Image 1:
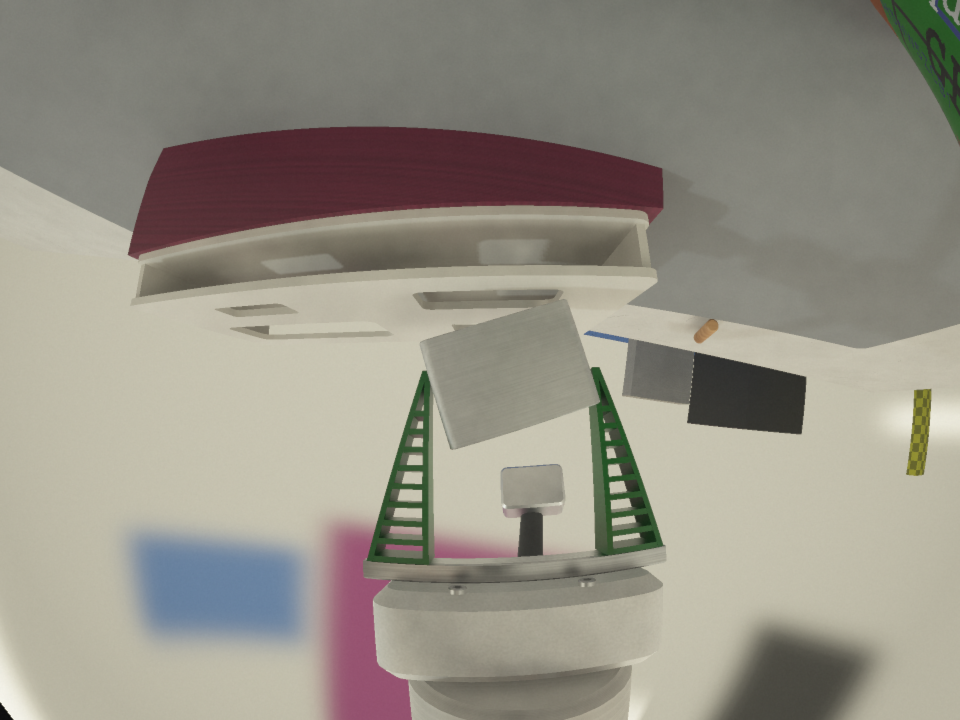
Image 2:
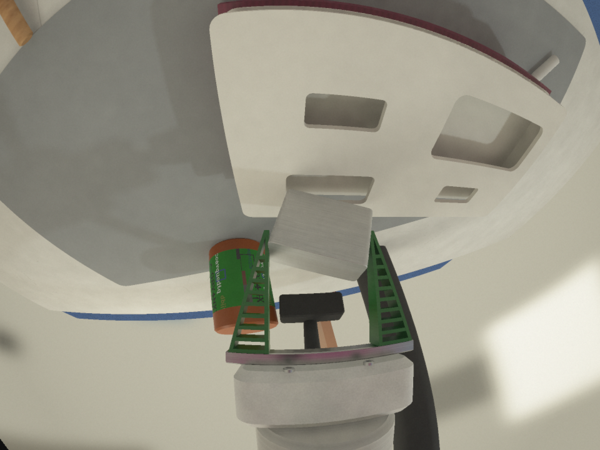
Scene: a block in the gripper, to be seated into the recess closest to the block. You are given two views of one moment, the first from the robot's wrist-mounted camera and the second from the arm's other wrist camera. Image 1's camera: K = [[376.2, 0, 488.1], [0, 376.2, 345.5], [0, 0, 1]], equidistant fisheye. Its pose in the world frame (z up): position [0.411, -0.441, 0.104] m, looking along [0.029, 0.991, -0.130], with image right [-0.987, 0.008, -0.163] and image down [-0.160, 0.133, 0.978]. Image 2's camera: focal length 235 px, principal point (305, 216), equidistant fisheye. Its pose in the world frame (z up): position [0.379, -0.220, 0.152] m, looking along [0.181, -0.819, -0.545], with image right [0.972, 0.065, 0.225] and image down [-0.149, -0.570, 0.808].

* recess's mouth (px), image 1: (488, 300)
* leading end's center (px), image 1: (493, 325)
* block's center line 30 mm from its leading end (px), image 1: (521, 416)
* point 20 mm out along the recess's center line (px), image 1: (489, 359)
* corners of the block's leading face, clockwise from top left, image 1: (417, 341), (568, 297), (554, 313), (428, 351)
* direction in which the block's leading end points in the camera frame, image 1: [-0.29, -0.95, 0.13]
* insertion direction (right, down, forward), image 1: [-0.02, -0.99, 0.13]
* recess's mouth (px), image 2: (329, 190)
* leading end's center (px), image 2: (327, 210)
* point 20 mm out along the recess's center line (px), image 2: (333, 220)
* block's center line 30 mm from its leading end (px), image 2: (316, 259)
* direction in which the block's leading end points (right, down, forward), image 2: [0.23, -0.79, 0.57]
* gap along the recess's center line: 10.0 mm
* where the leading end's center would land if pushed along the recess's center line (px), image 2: (325, 196)
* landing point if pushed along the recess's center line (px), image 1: (492, 295)
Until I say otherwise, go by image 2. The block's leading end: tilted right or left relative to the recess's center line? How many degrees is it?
right, 15.5°
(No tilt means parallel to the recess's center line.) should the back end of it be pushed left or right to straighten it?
right
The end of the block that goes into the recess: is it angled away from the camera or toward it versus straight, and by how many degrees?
Away from the camera, 3.8°
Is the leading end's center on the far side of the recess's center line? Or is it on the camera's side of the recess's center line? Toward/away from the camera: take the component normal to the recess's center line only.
far side
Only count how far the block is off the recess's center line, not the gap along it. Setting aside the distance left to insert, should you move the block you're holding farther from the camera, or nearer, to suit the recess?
Nearer
